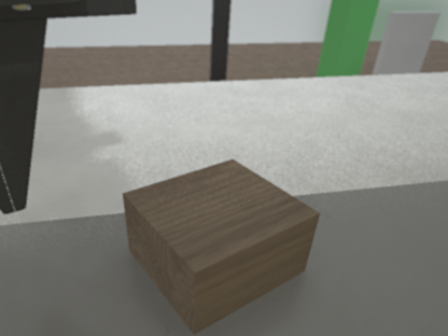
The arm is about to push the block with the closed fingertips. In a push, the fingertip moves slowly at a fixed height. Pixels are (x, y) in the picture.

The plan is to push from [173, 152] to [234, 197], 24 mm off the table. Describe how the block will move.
It slides, and turns clockwise by about 15° (seen from above).
